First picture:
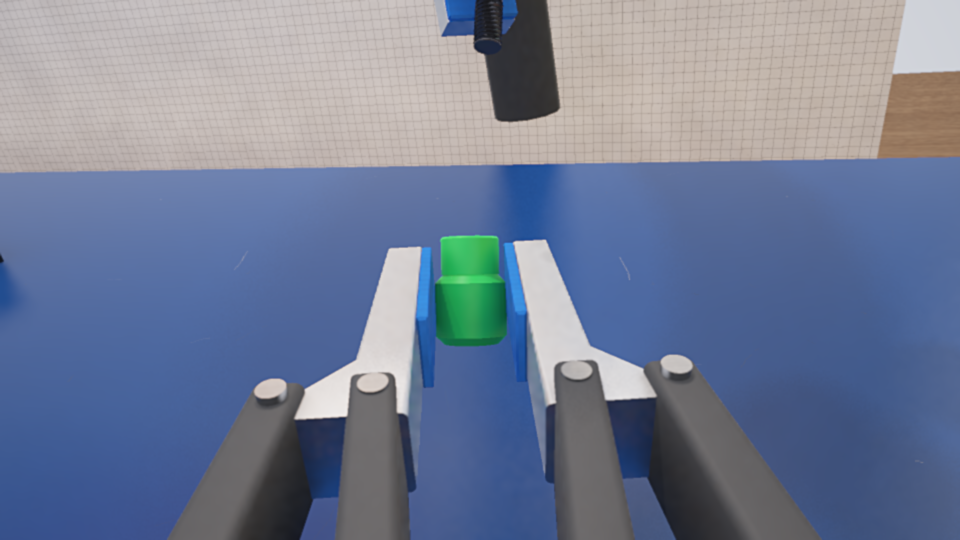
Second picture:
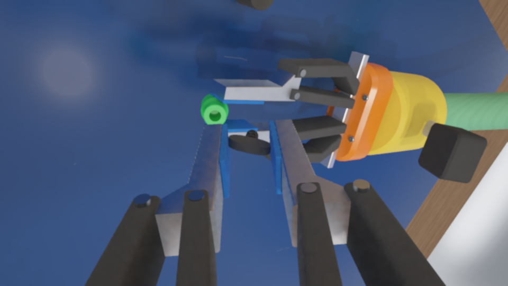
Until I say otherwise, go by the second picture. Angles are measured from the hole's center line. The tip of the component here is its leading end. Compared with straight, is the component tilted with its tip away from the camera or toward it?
It's tilted with its tip away from the camera.
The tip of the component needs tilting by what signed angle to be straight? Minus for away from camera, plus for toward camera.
+8°
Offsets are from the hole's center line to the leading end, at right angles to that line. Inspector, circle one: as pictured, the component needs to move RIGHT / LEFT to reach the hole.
Left
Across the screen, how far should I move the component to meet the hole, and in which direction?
16.2 mm to the left
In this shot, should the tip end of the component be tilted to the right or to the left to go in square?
It should be tilted to the left.
